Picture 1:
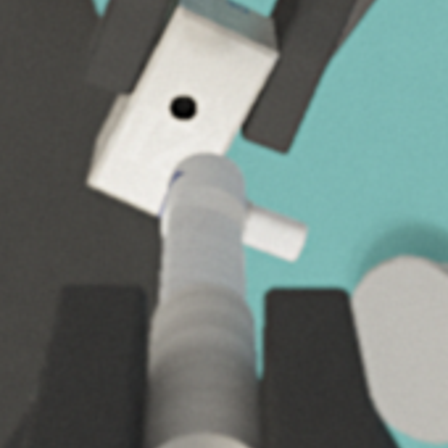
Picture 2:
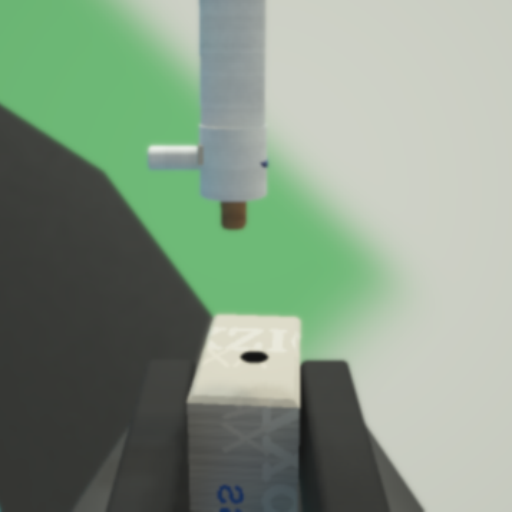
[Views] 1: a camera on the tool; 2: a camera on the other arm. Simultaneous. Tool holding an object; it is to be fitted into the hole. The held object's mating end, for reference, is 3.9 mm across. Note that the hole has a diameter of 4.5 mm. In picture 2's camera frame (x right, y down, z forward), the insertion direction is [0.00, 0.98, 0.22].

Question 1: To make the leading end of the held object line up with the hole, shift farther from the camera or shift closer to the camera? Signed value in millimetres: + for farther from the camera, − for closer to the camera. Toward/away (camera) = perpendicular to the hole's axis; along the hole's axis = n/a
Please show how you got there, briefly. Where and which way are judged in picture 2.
Picture 2: leading end at (233, 227), hole at (254, 356)
Picture 1: leading end at (205, 171), hole at (183, 108)
Let g be the gap along the axis, d the offset away from picture 2's camera, and s the offset to the right in picture 2
s ≈ -3.3 mm
In picture 2 it looks 19.2 mm out along the axis: 0.9 g + 0.45 d + 0.01 s = 19.2
In picture 1 it looks 8.0 mm out along the axis: 0.36 g + 0.89 d - 0.29 s = 8.0
Solving: g = 21.8 mm, d = -0.9 mm
So: 0.9
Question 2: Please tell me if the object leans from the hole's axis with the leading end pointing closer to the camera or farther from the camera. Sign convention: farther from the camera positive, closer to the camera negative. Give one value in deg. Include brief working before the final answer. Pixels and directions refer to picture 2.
If it were straight, the object would be seen about 74° from end-on
It's seen about 74° from end-on
Its tail end leans 74 - 74 = 0°
So: 0
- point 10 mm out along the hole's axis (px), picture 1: (182, 134)
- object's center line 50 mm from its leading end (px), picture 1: (203, 391)
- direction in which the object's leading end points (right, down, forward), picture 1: [-0.01, -0.28, 0.96]
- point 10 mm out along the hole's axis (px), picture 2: (254, 298)
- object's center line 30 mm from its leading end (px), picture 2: (232, 25)
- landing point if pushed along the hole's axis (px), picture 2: (233, 359)
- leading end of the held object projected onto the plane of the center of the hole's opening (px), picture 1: (206, 110)
